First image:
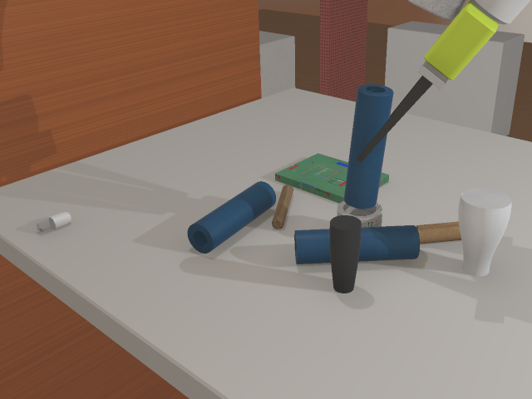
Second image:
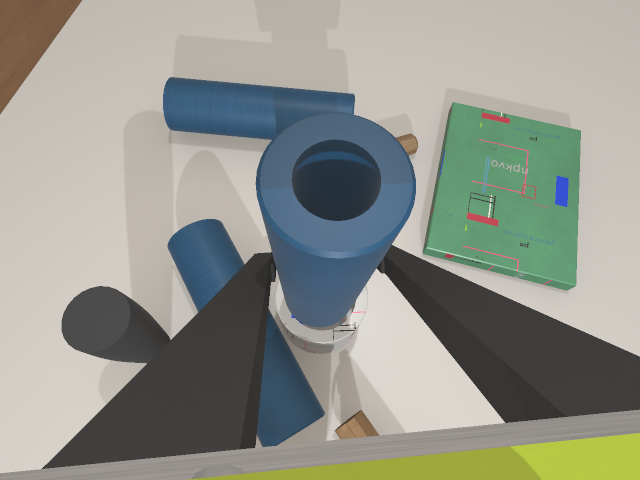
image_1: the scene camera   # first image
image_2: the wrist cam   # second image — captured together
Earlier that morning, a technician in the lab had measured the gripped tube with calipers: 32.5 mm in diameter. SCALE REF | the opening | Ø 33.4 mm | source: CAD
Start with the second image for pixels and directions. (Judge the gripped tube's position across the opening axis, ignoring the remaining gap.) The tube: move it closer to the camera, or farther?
Farther
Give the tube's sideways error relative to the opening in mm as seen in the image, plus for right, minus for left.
-1.4 mm
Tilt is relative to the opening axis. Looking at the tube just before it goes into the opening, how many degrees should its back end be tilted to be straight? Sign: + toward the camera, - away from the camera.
-5°
